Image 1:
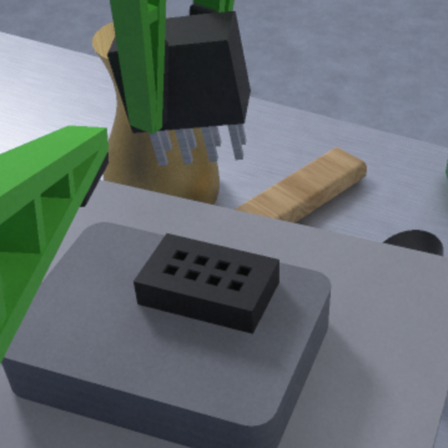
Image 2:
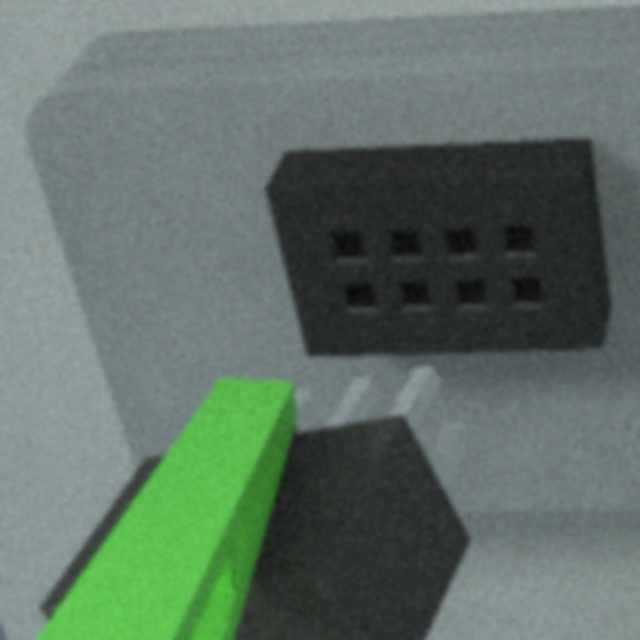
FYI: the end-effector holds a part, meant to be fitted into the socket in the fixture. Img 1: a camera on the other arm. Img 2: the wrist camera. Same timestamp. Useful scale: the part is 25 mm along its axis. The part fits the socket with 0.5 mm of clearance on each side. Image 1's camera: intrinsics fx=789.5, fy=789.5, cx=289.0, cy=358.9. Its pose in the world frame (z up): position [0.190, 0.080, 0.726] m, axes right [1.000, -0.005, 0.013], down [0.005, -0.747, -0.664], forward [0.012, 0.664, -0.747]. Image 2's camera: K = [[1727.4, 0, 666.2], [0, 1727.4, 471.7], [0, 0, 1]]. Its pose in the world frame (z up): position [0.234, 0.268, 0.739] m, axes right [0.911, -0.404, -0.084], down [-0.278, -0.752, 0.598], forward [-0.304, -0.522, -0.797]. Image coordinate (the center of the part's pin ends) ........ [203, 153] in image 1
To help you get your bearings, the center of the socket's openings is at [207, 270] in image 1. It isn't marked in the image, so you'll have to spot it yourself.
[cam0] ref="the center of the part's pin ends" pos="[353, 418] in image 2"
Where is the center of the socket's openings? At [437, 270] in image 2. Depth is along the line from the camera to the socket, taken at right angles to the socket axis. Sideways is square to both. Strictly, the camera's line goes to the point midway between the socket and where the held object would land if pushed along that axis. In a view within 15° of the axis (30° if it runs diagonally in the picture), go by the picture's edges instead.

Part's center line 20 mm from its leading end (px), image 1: [178, 57]
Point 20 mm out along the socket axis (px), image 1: [200, 195]
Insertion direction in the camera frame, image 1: [-0.01, 0.66, 0.75]
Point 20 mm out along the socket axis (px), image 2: [389, 398]
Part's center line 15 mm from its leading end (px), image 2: [275, 553]
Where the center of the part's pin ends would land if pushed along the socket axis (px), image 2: [426, 235]
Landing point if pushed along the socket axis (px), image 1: [211, 259]
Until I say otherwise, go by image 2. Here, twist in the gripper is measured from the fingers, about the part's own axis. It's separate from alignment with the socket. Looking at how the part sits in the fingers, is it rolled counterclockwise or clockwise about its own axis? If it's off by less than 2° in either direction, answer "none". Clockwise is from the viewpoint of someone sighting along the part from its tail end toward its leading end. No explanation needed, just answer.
Counterclockwise
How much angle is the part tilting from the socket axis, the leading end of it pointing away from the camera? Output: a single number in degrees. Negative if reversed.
-6.3
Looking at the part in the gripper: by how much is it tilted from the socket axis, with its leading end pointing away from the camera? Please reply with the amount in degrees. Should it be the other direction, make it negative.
-6.3
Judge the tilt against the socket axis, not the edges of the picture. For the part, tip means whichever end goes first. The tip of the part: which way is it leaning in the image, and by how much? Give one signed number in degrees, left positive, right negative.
-5.9°
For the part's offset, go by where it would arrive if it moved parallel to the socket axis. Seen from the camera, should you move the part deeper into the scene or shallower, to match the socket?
Deeper
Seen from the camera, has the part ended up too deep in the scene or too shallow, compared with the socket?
Too shallow
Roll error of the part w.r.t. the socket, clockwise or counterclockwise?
Counterclockwise
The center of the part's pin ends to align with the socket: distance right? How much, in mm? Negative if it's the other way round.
2
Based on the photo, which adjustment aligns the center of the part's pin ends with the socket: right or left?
Right
